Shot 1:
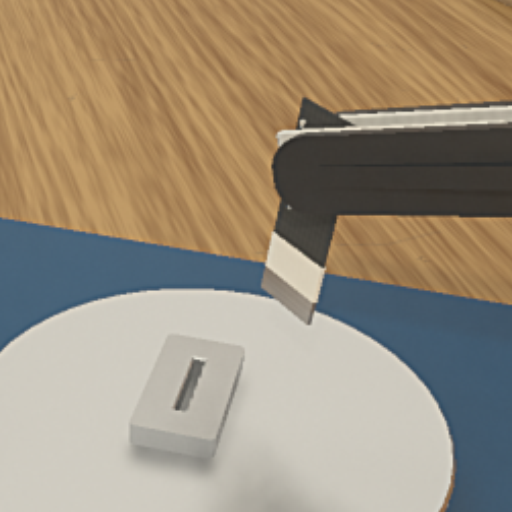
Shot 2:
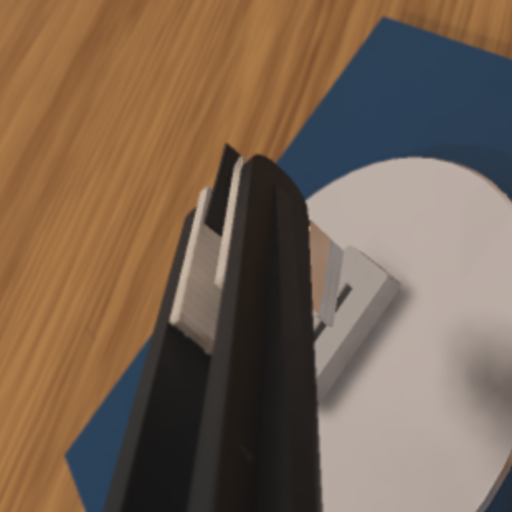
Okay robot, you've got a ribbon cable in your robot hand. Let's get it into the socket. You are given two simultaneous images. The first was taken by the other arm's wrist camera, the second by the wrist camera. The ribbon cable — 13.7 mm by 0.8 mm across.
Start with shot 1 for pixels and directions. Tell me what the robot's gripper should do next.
Swing the ribbon cable's tail end 5° to the left and 6° toward the viewer, pivoting on its tip. Roll it 42° clockwise, as seen from its tail end. Shift the ribbon cable 14.4 mm to the left and 5.8 mm toward the viewer. Then slide it straight in.
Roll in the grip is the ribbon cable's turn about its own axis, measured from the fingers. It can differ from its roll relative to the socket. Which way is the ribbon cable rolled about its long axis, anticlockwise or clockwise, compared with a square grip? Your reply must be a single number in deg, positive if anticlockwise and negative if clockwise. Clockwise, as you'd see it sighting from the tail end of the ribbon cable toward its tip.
-27
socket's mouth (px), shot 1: (190, 383)
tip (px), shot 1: (285, 305)
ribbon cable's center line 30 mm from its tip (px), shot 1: (327, 124)
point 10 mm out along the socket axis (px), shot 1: (193, 334)
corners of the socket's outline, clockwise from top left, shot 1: (194, 357), (205, 359), (186, 410), (174, 408)
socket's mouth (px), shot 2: (325, 319)
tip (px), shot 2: (336, 287)
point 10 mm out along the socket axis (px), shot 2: (288, 297)
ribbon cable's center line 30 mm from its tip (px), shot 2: (223, 188)
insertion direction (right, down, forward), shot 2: [0.64, 0.53, 0.56]
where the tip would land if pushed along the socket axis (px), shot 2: (388, 320)
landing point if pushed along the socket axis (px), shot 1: (275, 372)
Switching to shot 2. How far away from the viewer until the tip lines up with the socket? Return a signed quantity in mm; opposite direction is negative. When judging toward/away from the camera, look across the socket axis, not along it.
+14.4
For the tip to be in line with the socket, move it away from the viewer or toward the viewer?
away
